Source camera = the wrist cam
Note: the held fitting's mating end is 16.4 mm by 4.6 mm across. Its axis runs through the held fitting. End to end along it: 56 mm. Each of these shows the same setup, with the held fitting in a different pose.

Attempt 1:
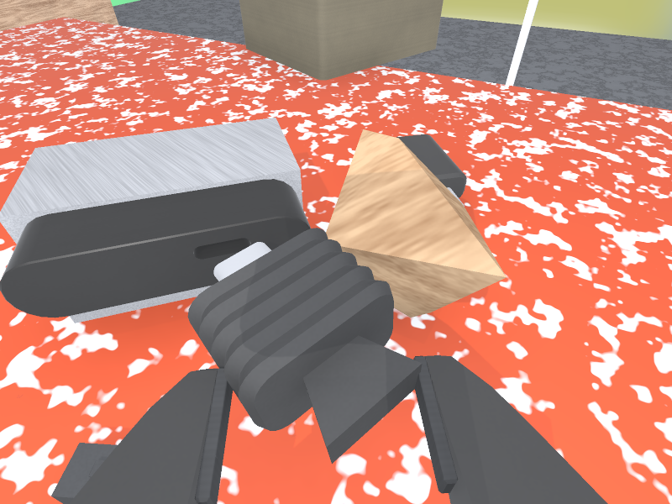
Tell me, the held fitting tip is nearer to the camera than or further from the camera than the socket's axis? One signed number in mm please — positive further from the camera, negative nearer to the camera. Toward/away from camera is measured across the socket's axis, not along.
-4

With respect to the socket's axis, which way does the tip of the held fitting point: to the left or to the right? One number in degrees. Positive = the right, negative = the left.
-21.2

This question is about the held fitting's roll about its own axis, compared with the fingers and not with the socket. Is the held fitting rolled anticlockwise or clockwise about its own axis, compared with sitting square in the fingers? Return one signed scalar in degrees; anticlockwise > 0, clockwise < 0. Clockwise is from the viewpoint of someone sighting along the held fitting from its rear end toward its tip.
+6.0

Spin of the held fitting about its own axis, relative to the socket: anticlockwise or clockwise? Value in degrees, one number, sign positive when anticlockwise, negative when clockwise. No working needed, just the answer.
+6.1

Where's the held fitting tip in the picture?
(239, 258)

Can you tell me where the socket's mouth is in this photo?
(222, 248)

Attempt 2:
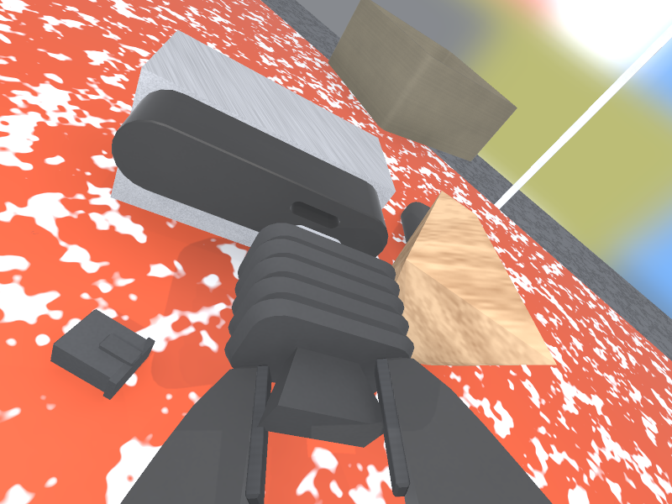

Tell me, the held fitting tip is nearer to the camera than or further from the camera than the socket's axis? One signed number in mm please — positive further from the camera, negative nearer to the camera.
0

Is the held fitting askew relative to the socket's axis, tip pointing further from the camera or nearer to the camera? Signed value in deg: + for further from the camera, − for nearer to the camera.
-0.3

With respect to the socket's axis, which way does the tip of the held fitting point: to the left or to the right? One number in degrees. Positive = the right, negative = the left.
+0.2

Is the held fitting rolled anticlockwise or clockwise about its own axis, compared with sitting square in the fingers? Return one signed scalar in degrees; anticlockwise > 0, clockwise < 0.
-30.2

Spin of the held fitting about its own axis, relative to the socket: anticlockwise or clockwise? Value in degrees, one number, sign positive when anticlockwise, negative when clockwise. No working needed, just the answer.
0.0

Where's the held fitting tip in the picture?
(316, 237)

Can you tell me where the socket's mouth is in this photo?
(315, 215)

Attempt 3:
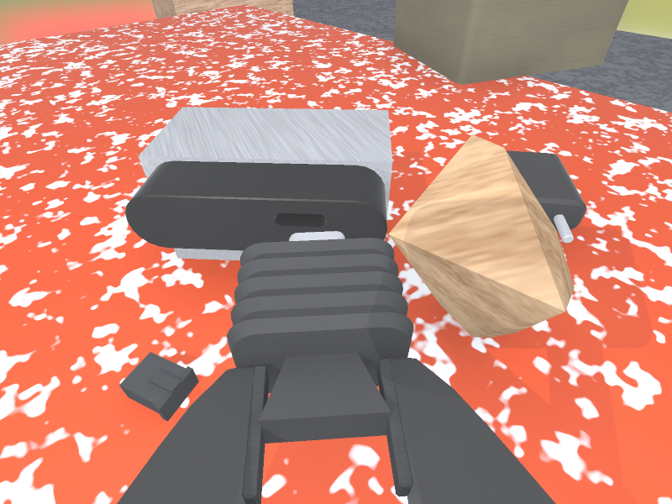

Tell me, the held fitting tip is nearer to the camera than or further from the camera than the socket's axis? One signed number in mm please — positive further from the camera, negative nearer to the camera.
-4

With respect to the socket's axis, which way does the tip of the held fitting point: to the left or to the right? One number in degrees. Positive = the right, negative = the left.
-7.3

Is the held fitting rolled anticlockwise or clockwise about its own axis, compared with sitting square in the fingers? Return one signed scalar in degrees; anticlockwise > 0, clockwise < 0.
0.0

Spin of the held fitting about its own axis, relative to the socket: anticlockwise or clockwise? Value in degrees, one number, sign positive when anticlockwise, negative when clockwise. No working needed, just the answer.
-0.5

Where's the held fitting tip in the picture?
(317, 237)

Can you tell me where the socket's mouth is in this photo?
(300, 220)

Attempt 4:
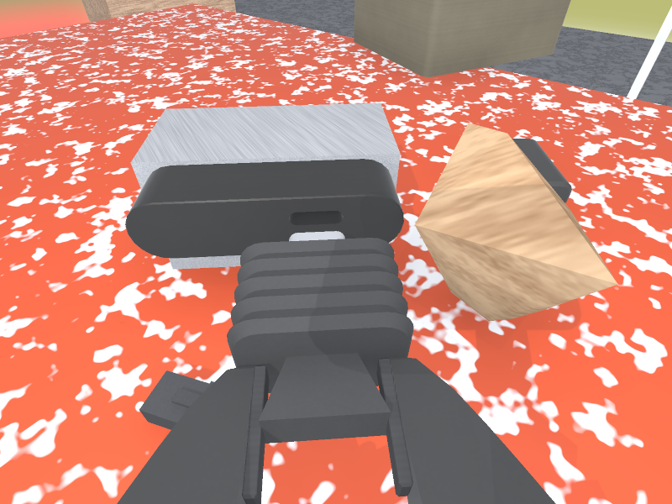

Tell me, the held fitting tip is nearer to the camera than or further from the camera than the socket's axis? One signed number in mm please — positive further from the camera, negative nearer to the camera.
0

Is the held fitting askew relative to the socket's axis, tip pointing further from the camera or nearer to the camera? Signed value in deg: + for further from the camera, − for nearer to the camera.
0.0

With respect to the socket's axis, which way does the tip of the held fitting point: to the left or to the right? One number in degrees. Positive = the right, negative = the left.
0.0

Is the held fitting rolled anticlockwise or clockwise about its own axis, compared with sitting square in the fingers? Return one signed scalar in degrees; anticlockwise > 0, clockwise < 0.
0.0

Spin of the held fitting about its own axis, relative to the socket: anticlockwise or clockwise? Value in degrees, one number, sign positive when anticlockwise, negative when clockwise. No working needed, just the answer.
0.0

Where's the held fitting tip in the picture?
(317, 237)

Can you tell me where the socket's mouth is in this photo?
(316, 218)

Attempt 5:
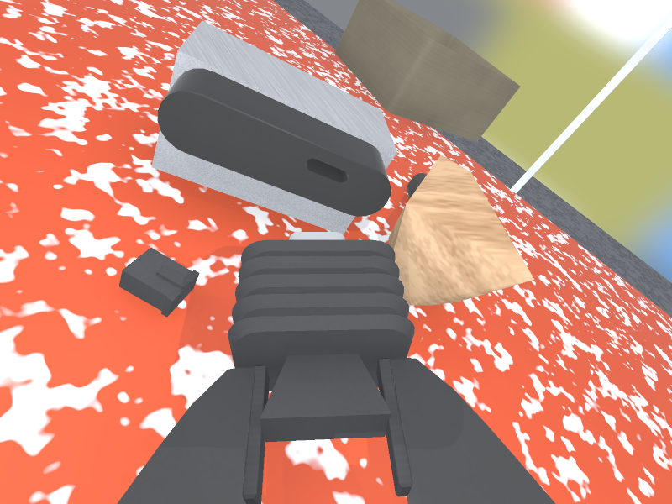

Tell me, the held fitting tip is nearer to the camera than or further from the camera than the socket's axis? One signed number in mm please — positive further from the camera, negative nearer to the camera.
0

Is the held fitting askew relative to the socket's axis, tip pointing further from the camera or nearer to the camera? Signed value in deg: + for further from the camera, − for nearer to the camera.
0.0

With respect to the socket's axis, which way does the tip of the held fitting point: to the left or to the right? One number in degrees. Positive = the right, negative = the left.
0.0

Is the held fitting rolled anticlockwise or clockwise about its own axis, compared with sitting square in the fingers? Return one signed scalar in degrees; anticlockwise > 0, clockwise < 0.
-3.3

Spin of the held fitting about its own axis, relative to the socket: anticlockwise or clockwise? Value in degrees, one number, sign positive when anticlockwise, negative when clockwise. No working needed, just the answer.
+23.9

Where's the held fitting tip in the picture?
(317, 237)

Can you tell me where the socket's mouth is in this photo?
(327, 170)
